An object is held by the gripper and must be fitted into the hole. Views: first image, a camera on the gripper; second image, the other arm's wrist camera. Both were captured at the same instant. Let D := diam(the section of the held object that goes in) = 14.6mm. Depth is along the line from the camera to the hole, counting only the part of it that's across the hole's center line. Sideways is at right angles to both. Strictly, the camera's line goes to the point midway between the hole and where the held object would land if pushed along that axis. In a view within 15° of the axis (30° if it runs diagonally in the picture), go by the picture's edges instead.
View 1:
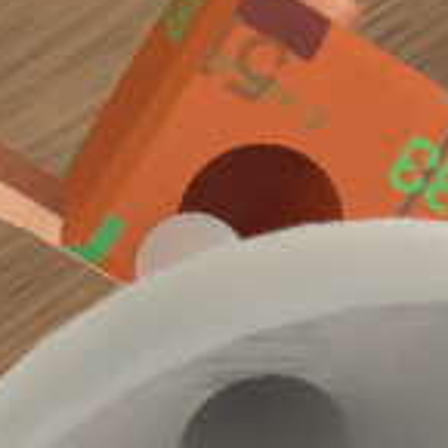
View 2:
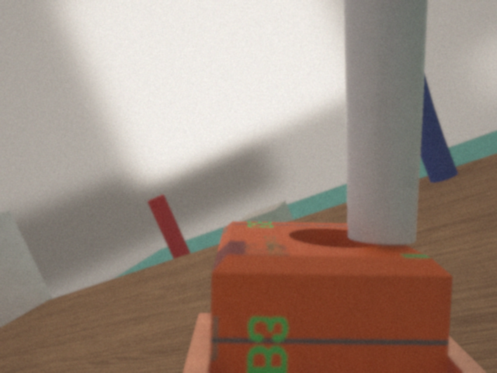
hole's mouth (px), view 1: [260, 225]
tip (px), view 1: [191, 266]
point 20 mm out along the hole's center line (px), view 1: [286, 279]
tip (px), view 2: [380, 238]
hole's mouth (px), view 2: [334, 236]
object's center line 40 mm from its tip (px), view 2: [384, 16]
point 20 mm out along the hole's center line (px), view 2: [338, 133]
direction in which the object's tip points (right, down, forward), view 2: [0.00, 1.00, 0.03]
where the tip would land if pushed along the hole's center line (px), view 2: [380, 242]
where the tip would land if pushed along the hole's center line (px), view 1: [190, 264]
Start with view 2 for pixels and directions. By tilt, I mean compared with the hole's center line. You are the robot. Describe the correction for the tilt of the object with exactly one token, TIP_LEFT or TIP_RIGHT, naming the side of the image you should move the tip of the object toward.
TIP_LEFT
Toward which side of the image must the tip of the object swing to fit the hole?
Left
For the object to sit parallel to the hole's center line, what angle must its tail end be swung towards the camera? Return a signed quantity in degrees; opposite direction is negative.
1
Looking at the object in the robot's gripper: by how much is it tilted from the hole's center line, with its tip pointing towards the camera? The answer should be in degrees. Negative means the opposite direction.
1
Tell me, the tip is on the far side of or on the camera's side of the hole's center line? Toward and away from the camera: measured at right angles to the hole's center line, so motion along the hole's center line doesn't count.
camera's side
